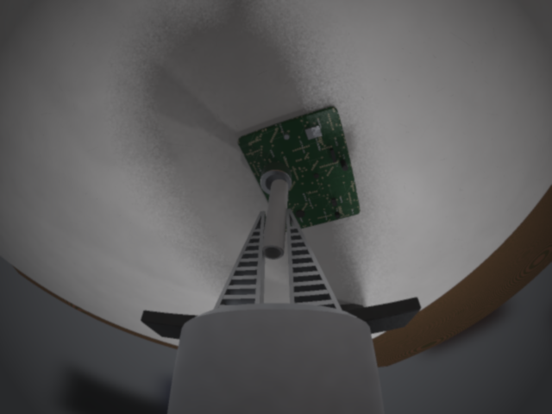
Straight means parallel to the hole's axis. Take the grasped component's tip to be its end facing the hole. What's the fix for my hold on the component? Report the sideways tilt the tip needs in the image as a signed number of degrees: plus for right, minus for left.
-2°

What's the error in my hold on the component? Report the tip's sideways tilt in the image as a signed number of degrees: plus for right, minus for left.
2°

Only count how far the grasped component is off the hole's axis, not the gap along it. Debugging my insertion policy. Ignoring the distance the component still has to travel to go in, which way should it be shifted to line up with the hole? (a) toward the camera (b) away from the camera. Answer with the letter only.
b

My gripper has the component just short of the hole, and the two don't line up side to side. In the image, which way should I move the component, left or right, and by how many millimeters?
Left, 2.8 mm

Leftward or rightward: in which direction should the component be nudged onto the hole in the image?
Leftward
